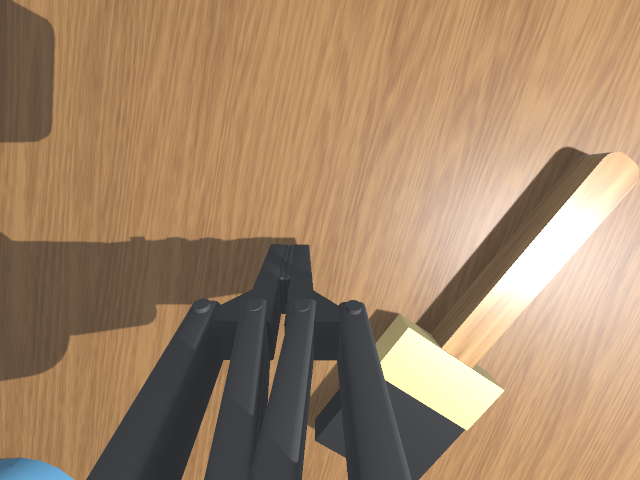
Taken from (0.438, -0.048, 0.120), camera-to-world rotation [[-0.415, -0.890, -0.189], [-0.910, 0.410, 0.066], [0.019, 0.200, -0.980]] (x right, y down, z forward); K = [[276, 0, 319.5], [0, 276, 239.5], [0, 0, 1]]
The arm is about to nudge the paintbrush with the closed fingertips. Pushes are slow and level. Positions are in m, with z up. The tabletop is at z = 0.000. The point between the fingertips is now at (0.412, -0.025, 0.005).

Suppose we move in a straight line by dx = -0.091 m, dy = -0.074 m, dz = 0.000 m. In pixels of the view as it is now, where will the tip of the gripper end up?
(512, 364)

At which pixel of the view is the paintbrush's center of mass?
(445, 357)

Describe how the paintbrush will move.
It slides, and turns clockwise by about 35° (seen from above).
